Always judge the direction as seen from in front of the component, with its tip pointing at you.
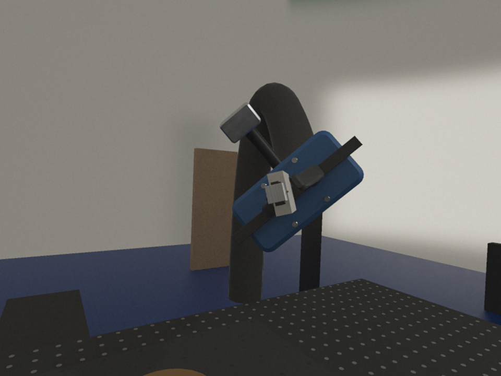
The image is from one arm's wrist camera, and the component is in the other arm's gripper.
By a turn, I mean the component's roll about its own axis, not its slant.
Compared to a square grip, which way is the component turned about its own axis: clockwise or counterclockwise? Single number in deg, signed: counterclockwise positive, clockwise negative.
-27
